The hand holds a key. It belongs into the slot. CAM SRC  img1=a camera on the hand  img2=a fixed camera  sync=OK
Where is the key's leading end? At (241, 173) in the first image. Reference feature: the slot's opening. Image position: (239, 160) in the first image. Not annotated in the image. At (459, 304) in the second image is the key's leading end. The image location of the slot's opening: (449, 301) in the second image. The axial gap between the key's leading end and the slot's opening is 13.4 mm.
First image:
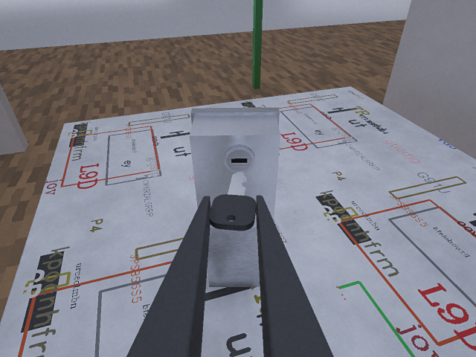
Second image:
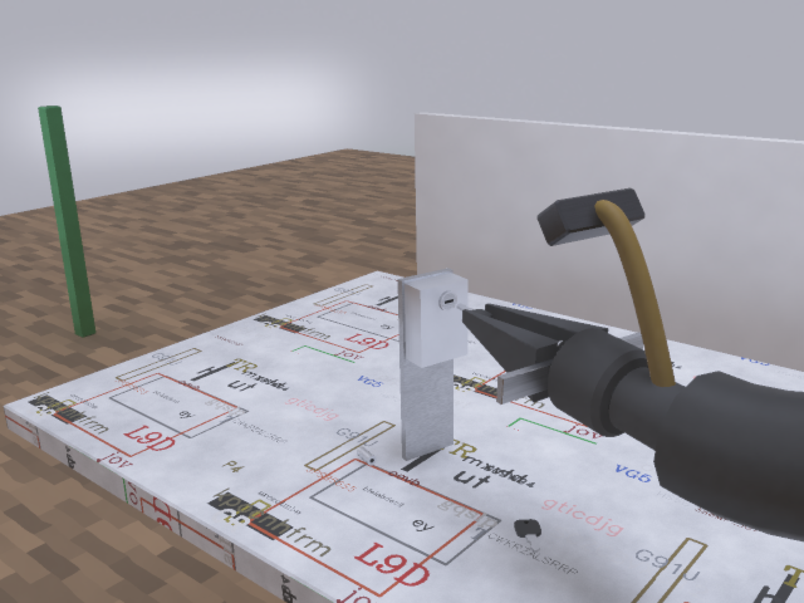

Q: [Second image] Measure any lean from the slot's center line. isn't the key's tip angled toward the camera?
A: no
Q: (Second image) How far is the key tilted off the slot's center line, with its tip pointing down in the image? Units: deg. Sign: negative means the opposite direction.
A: -4
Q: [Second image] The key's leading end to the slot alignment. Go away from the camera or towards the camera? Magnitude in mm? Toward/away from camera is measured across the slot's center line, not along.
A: towards, 0.4 mm
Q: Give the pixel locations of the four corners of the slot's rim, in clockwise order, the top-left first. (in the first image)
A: (231, 158), (247, 158), (247, 162), (231, 162)
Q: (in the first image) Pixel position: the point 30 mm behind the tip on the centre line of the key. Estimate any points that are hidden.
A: (232, 212)
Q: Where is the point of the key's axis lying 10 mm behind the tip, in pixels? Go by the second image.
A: (465, 308)
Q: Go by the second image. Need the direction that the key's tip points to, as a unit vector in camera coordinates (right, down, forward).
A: [-0.43, -0.29, 0.86]
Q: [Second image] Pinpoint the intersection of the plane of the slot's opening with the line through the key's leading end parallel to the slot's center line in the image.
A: (449, 300)
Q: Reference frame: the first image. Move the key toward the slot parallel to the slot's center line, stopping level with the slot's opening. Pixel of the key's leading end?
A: (240, 159)
